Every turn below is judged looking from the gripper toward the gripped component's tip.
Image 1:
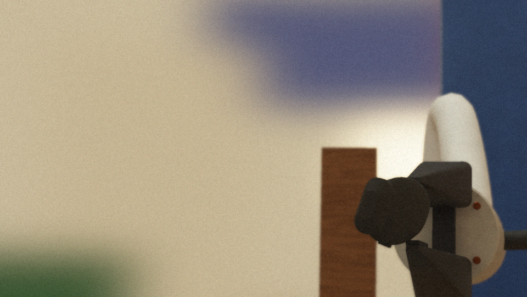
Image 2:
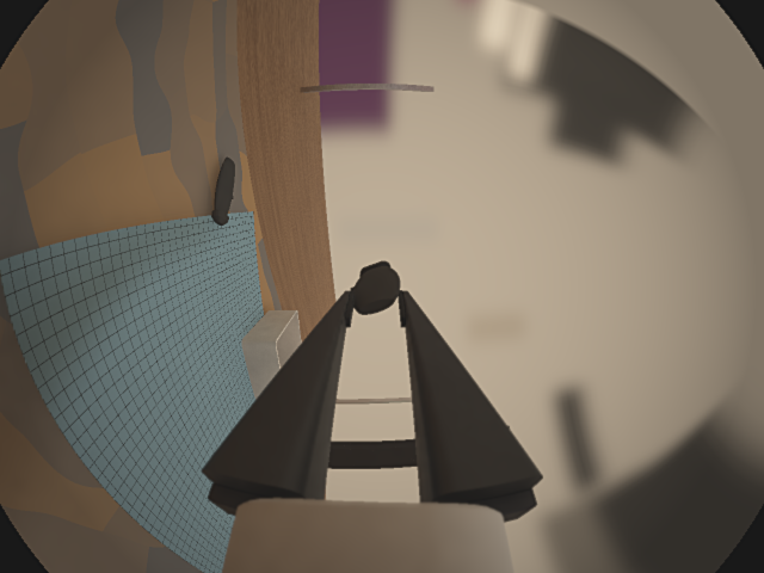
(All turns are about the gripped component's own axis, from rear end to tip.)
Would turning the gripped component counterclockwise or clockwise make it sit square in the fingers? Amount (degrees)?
20° clockwise
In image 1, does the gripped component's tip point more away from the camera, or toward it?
Toward
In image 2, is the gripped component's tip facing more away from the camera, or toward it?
Away
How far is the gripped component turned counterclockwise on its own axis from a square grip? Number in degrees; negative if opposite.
20
